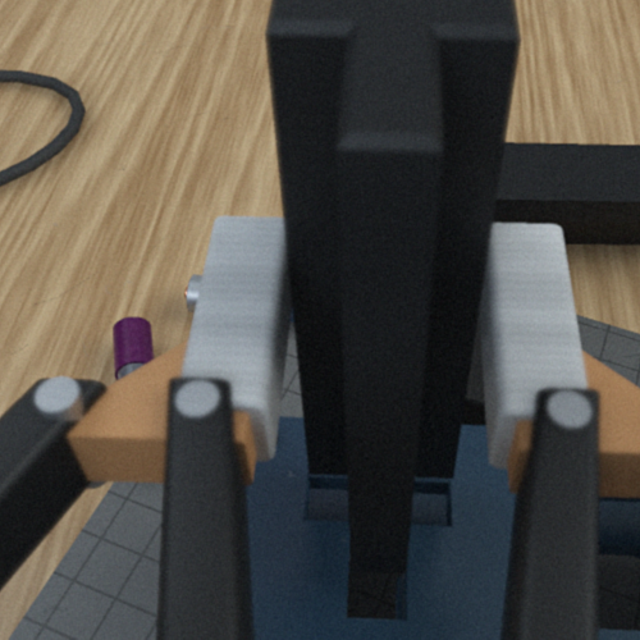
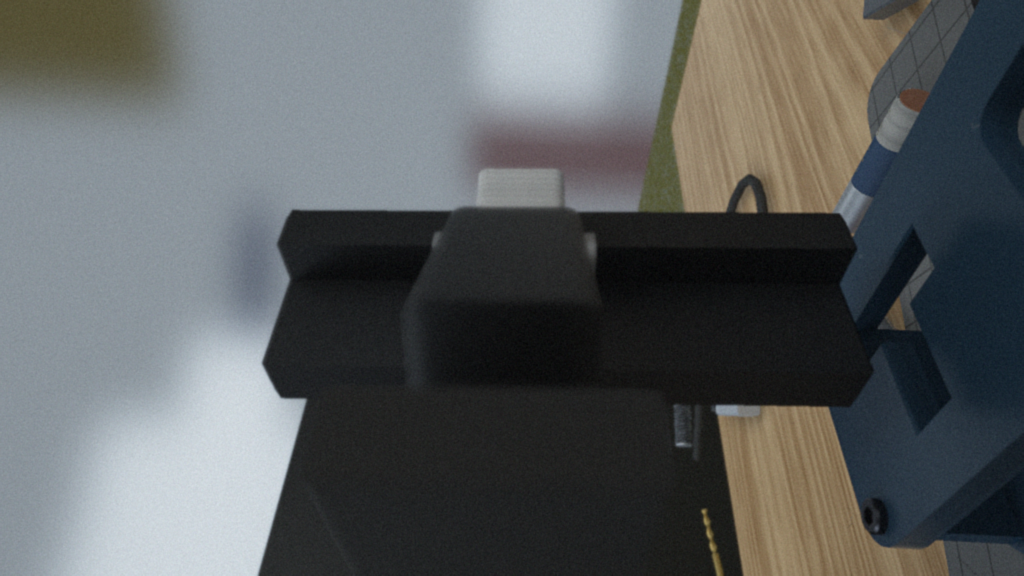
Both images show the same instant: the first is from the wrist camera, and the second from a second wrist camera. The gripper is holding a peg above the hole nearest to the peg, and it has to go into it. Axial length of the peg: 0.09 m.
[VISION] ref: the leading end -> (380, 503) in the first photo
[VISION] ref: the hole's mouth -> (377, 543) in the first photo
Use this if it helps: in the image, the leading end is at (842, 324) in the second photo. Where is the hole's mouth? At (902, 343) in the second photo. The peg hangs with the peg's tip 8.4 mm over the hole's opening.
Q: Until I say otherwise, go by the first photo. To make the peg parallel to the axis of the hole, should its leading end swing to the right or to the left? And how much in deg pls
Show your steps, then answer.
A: Leading end at (380, 503)
50 mm back along its center line: (385, 321)
If it were straight, that would be at (397, 316)
The difference has a component of 11.9 px to the left
At about 7.72 px/mm, that's 11.9 / 7.72 = 1.5 mm
Its rear end leans asin(1.5 / 50) = 2° that way, so its leading end points to the right
Final answer: 2 degrees left

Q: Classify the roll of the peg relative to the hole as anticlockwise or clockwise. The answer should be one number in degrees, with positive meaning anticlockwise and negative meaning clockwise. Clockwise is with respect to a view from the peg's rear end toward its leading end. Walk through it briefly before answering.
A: Across its leading end, its midline runs from (312, 501) to (447, 505)
Matched to the hole, that would run from (312, 501) to (447, 505)
So it's rolled about 0°
Final answer: 0

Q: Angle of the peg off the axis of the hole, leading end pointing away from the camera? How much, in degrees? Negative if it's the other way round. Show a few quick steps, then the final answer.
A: If it were straight, the peg would be seen about 28° from end-on
It's seen about 27° from end-on
Its rear end leans 28 - 27 = 1° nearer to the camera, so its leading end points further from the camera
Final answer: 1

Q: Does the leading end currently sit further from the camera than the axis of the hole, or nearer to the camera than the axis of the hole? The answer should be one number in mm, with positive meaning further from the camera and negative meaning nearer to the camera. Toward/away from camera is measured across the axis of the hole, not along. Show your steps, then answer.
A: The first photo: leading end at (380, 503), hole at (377, 543)
The second photo: leading end at (842, 324), hole at (902, 343)
Let g be the gap along the axis, d the offset away from the first photo's camera, and s the offset to the right in the first photo
s ≈ -0.1 mm
In the first photo it looks 6.7 mm out along the axis: 0.43 g + 0.9 d = 6.7
In the second photo it looks 8.4 mm out along the axis: 0.88 g + 0.28 d - 0.39 s = 8.4
Solving: g = 8.4 mm, d = 3.4 mm
Final answer: 3.4
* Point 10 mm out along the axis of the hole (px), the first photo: (379, 517)
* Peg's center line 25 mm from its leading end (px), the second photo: (685, 322)
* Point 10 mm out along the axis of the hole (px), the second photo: (838, 340)
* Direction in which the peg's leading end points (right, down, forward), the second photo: [1.00, 0.01, -0.03]
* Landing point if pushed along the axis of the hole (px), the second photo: (895, 327)
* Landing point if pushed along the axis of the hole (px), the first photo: (378, 526)

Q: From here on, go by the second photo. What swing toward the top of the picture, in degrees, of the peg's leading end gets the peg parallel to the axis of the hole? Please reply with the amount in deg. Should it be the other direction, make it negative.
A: -2

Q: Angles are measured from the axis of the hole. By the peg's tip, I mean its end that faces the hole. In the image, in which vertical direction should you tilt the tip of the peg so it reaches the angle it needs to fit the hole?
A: Down
